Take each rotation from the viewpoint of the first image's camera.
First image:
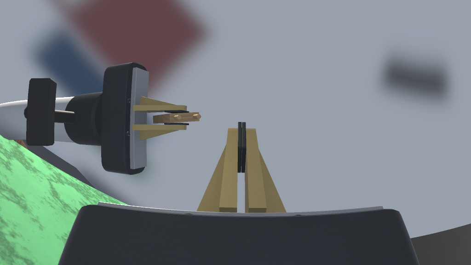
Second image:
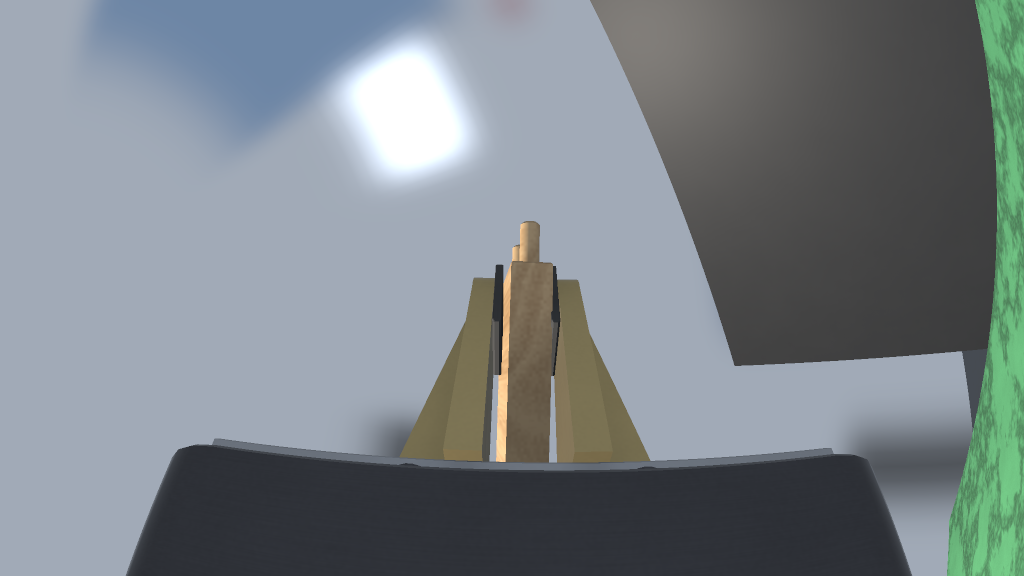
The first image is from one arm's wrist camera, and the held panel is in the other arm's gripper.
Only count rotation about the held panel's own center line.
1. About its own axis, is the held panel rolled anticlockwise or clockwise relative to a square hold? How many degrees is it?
anticlockwise, 5 degrees
